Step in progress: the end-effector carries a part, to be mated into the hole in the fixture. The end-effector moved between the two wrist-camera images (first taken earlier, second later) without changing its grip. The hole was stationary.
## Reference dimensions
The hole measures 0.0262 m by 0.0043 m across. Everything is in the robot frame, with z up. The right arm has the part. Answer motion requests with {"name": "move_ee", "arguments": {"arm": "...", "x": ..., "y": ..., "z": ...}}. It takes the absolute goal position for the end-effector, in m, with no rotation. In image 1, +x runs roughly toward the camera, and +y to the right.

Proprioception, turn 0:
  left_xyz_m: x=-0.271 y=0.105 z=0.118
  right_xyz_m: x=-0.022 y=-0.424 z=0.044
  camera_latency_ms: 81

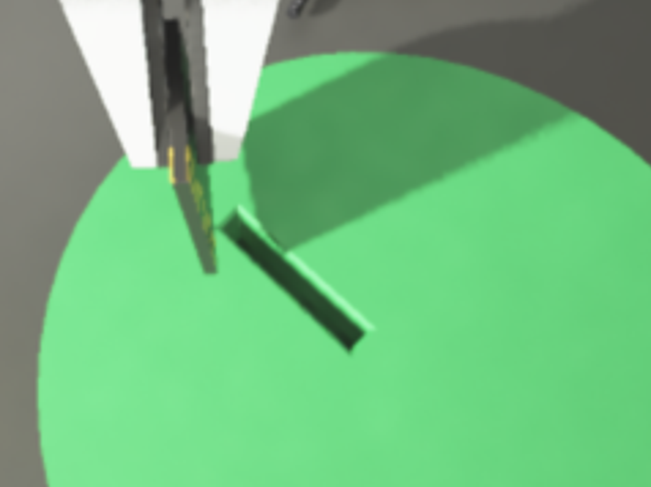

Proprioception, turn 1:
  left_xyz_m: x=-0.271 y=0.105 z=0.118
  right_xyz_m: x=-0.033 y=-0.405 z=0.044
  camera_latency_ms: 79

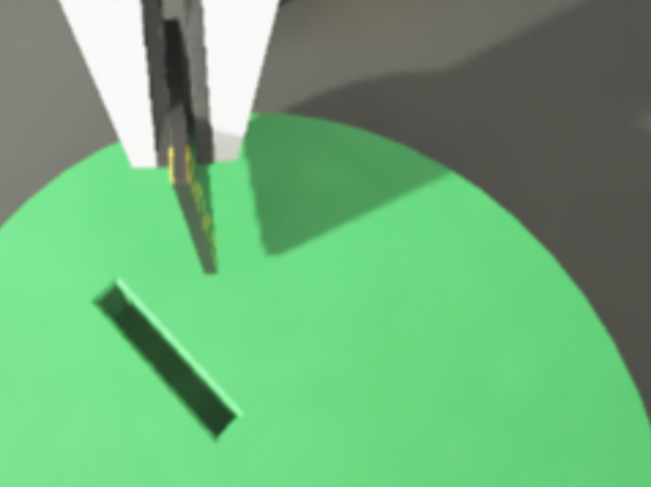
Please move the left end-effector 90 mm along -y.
{"name": "move_ee", "arguments": {"arm": "left", "x": -0.271, "y": 0.015, "z": 0.118}}
